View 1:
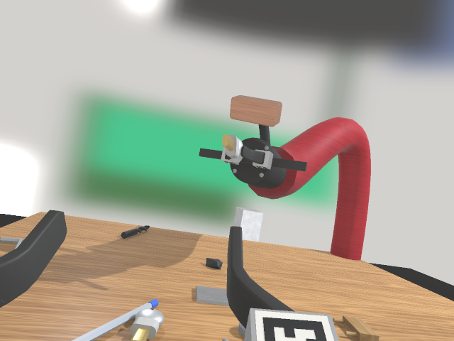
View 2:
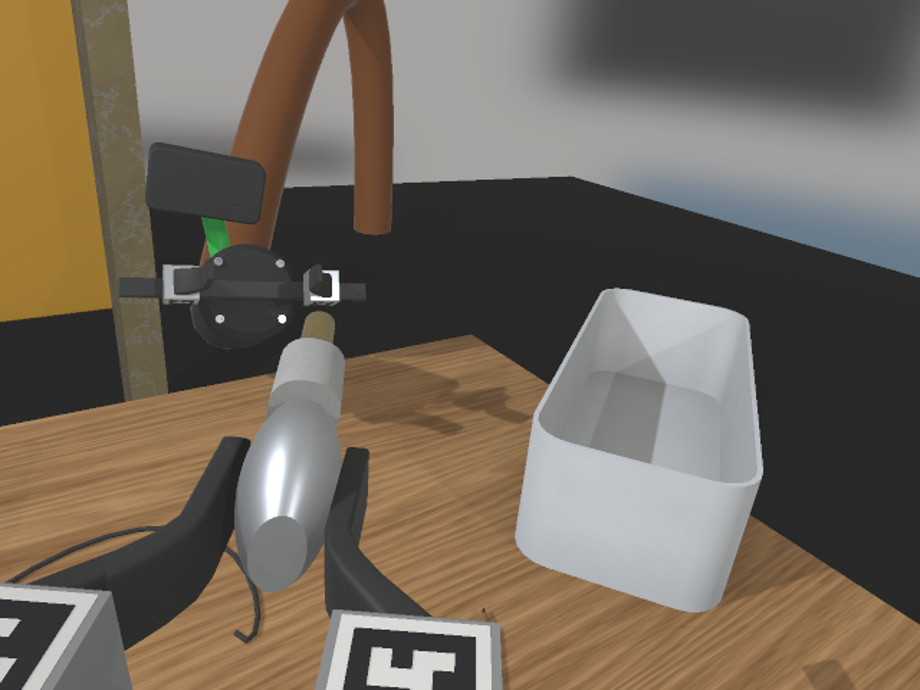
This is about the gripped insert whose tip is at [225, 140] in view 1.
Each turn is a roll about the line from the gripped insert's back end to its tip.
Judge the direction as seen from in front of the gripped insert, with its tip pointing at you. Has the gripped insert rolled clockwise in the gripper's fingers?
no

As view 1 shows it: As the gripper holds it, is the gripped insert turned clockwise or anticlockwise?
anticlockwise
